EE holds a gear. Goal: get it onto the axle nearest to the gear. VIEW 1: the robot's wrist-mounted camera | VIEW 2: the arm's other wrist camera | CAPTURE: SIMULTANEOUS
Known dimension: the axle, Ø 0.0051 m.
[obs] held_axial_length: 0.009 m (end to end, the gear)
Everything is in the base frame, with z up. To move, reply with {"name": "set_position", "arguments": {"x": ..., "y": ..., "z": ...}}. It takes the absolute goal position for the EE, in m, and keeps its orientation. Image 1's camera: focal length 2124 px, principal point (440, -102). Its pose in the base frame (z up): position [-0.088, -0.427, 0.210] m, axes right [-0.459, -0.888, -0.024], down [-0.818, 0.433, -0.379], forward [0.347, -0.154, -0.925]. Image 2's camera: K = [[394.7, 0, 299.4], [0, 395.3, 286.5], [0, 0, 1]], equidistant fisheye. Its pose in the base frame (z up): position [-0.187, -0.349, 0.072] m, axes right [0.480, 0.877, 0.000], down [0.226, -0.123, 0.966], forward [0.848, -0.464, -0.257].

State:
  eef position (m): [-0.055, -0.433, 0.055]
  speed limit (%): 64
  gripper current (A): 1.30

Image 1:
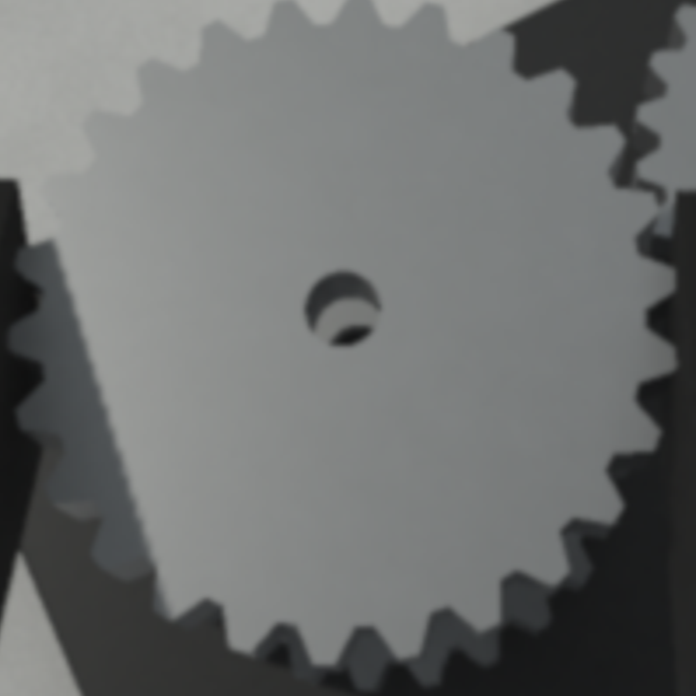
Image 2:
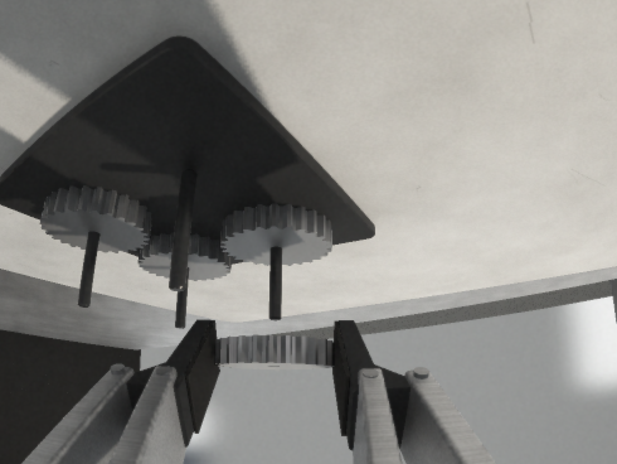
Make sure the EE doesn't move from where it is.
{"name": "set_position", "arguments": {"x": -0.055, "y": -0.433, "z": 0.055}}
